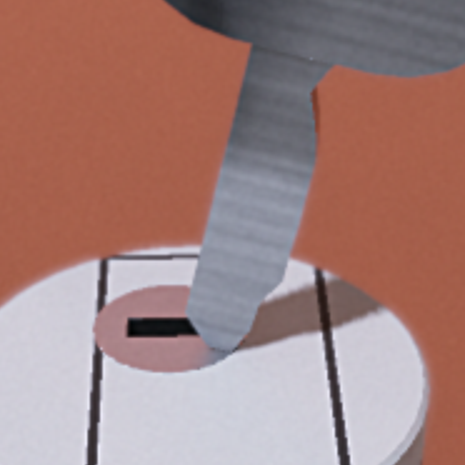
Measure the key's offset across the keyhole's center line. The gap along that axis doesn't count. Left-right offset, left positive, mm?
-4.3 mm
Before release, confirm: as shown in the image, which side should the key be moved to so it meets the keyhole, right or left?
Left
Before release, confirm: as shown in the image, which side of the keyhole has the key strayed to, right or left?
Right
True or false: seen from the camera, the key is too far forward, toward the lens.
True
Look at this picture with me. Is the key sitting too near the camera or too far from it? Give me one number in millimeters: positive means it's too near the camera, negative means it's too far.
+2.5 mm
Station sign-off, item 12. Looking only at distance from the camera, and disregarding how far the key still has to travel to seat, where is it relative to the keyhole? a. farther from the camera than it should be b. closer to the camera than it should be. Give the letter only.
b
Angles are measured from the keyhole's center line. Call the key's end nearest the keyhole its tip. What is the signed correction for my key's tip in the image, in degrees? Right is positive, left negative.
11°
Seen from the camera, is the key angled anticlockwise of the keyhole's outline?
No
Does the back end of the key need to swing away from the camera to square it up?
Yes
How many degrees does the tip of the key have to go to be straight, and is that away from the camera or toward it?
10°, toward the camera
